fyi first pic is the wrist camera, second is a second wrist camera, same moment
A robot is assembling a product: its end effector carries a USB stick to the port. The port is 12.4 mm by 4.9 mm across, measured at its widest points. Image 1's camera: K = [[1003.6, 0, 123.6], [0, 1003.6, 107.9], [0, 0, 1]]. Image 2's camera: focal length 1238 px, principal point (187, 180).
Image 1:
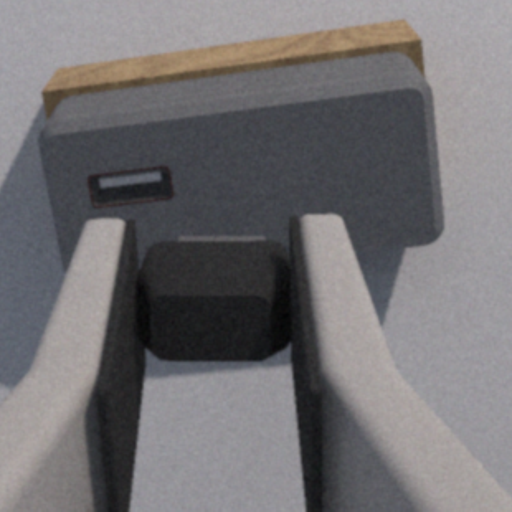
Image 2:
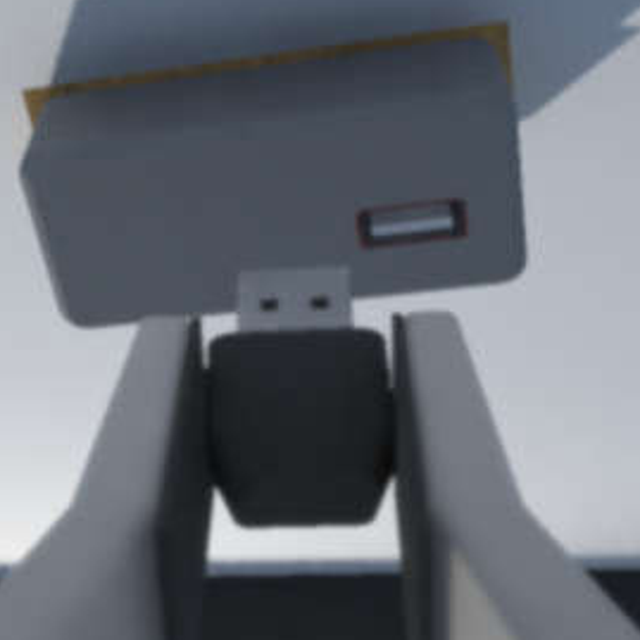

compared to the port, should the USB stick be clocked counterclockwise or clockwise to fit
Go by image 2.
counterclockwise

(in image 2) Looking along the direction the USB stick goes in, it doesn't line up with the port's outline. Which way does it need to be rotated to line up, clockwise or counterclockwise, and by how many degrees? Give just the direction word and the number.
counterclockwise 6

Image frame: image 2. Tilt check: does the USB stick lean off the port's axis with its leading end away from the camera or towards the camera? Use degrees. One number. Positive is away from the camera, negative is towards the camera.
-7

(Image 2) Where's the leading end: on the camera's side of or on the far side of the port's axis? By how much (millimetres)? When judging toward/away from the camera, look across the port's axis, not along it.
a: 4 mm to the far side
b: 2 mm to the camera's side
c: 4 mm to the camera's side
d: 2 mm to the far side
c

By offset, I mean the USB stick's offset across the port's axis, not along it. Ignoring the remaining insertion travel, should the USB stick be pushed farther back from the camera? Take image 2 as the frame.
Yes.
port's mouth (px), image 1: (130, 187)
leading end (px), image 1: (221, 251)
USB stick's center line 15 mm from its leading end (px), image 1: (216, 286)
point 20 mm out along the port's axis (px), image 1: (116, 238)
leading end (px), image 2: (293, 282)
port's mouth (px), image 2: (411, 224)
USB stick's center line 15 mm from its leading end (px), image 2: (298, 384)
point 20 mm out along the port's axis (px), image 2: (426, 324)
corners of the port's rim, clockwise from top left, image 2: (358, 213), (462, 200), (465, 234), (363, 246)
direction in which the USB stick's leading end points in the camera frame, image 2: [0.04, -0.61, 0.79]
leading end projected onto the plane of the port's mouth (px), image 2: (293, 202)
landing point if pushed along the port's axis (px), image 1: (222, 206)

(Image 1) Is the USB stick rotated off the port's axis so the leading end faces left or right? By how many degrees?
3° right

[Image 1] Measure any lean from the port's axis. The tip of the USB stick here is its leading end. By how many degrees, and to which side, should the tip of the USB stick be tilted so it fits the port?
3° to the left

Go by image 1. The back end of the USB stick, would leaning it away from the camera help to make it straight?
Yes

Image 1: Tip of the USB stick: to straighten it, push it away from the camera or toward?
Toward
